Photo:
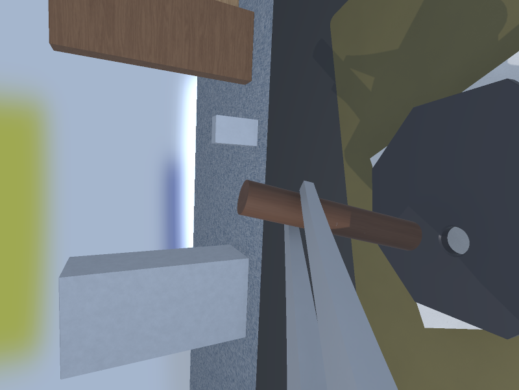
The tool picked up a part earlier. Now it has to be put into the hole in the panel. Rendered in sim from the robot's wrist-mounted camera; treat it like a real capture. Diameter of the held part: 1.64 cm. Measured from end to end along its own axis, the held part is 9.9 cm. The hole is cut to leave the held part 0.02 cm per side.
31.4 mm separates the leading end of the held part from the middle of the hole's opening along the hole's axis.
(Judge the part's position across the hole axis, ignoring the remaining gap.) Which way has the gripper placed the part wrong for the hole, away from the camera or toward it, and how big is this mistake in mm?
Away from the camera, 2 mm.
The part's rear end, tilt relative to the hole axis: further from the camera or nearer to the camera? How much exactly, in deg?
0°
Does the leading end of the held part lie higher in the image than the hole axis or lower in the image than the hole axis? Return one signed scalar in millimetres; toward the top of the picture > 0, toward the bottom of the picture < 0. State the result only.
6
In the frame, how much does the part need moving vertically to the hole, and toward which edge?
6 mm, toward the bottom edge
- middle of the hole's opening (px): [453, 240]
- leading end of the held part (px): [409, 235]
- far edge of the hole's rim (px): [440, 242]
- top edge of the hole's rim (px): [449, 226]
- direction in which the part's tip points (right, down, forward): [0.93, 0.22, 0.30]
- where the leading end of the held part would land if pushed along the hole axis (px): [448, 231]
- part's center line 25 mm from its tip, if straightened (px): [374, 239]
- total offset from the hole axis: 6 mm
